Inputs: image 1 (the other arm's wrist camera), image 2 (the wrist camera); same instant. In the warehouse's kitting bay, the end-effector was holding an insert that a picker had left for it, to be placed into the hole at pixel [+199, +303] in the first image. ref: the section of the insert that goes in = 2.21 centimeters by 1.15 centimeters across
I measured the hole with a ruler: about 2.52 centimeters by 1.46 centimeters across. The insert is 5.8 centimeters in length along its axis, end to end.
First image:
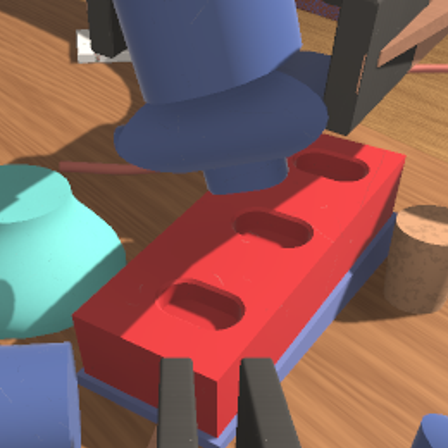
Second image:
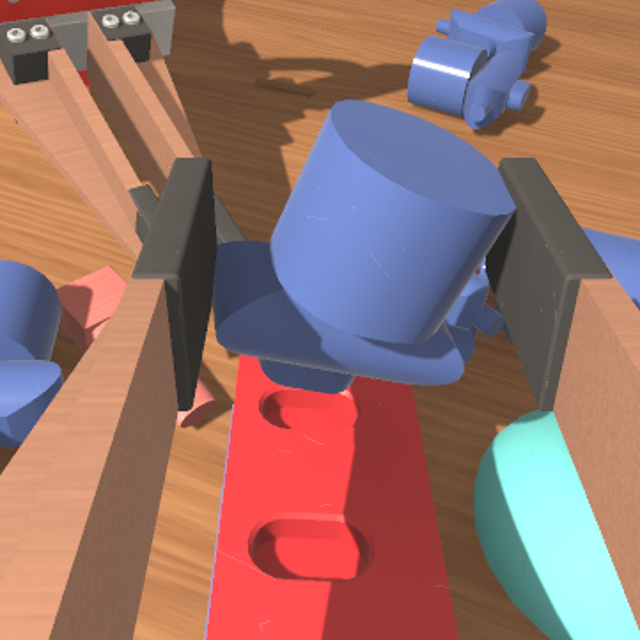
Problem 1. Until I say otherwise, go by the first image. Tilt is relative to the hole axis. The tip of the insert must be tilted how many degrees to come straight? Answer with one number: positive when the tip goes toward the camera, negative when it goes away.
-11°
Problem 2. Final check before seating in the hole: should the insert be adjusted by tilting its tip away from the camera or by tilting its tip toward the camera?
It should be adjusted by tilting its tip 11° away from the camera.
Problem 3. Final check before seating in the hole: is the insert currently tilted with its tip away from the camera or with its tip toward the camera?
It is tilted with its tip 11° toward the camera.
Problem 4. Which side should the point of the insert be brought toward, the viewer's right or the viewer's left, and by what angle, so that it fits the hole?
The viewer's left, 15°
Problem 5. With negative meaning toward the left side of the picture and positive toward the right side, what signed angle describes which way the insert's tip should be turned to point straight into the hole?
-15°
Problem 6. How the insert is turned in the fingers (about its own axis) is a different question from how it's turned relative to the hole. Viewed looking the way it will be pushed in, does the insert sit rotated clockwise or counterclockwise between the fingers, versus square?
counterclockwise
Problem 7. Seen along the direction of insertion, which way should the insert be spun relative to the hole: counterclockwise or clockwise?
It should be spun clockwise.
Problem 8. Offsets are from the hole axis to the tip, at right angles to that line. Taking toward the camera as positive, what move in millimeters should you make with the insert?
14.5 mm
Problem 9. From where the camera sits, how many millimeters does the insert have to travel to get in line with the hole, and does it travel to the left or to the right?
13.0 mm, to the left
